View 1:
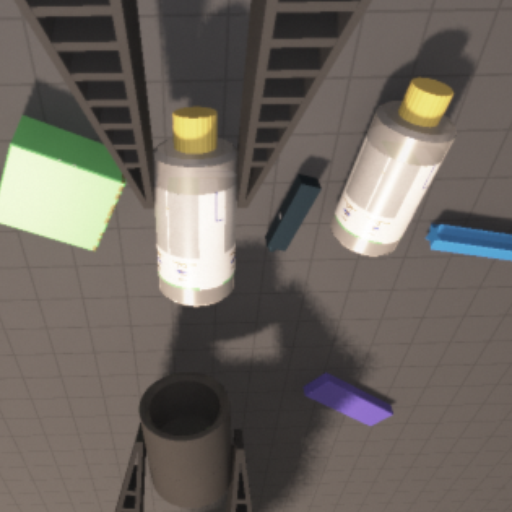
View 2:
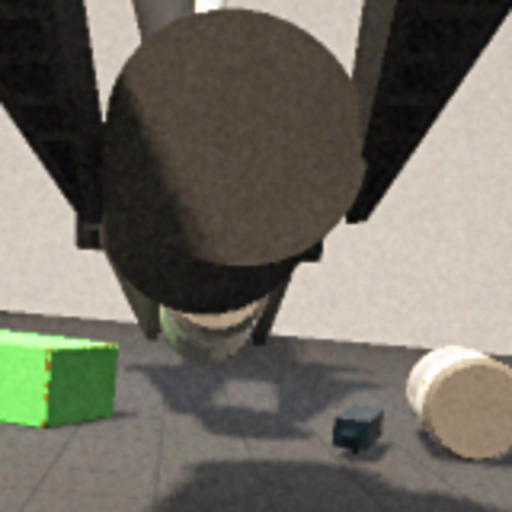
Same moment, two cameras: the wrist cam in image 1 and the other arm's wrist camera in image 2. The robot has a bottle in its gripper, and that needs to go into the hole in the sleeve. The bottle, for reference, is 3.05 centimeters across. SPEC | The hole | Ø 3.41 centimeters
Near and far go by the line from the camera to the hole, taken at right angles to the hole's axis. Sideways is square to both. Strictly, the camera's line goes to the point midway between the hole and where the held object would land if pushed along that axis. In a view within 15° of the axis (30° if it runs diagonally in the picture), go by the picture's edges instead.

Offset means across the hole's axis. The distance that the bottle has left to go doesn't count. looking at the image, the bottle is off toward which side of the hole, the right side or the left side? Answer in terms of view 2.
the right side
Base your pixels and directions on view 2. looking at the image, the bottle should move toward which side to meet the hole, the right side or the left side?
the left side
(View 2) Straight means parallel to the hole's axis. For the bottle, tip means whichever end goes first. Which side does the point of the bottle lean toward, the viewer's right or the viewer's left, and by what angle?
The viewer's left, 4°
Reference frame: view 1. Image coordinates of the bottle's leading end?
(196, 287)
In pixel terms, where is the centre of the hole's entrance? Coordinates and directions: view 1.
(184, 403)
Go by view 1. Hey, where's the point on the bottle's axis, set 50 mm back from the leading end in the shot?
(195, 171)
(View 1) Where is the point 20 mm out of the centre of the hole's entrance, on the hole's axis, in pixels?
(180, 372)
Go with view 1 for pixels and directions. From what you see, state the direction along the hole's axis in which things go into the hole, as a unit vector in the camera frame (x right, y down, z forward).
[0.08, 0.84, 0.53]
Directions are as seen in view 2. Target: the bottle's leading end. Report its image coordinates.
(216, 280)
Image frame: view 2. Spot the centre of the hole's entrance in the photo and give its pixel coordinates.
(204, 213)
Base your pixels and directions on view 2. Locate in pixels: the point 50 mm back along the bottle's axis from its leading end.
(207, 314)
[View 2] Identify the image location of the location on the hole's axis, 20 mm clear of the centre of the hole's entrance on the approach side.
(194, 236)
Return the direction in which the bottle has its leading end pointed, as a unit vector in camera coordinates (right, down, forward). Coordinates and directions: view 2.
[0.07, -0.15, -0.99]
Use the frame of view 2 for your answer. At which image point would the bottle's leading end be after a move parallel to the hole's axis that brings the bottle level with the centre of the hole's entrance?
(255, 220)
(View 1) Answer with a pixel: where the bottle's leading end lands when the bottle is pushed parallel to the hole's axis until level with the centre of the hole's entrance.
(206, 401)
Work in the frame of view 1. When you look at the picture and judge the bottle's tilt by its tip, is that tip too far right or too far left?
The tip is too far left.
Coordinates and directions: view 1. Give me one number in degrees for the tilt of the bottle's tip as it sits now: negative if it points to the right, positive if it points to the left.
+4°
